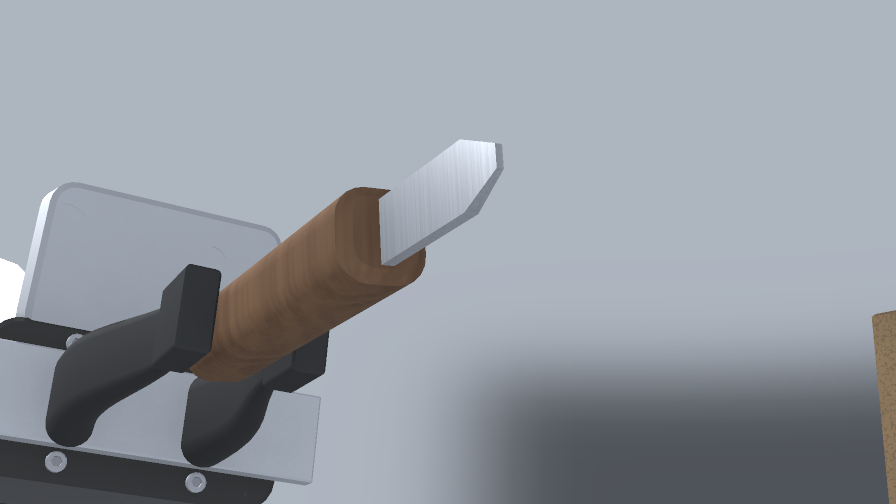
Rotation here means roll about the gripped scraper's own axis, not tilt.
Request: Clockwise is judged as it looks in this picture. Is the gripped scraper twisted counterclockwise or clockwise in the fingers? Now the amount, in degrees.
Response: 8 degrees counterclockwise
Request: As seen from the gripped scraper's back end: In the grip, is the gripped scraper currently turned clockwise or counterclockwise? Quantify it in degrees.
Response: 8 degrees clockwise
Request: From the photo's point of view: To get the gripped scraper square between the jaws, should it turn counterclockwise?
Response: No
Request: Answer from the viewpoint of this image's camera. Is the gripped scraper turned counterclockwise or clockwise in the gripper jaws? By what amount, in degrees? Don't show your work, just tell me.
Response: 8 degrees counterclockwise
